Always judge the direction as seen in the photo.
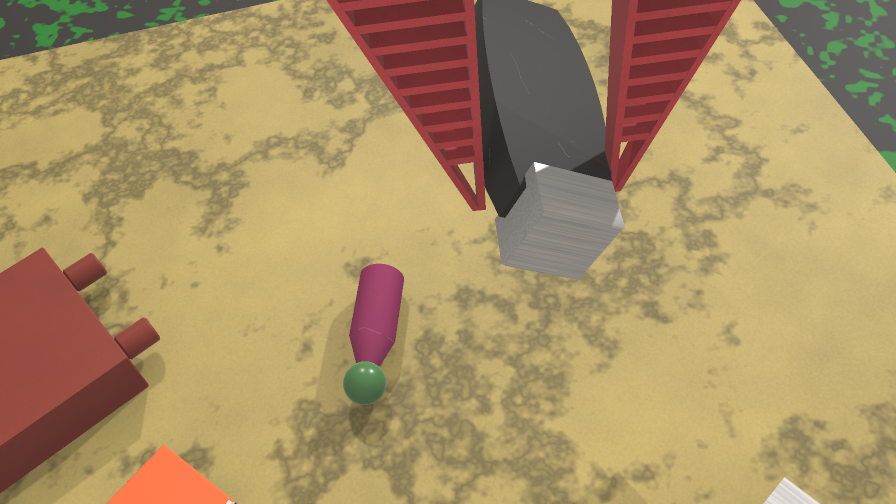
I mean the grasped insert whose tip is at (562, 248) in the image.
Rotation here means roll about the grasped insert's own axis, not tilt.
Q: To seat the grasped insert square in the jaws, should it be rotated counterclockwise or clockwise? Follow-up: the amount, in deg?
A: 27 degrees counterclockwise
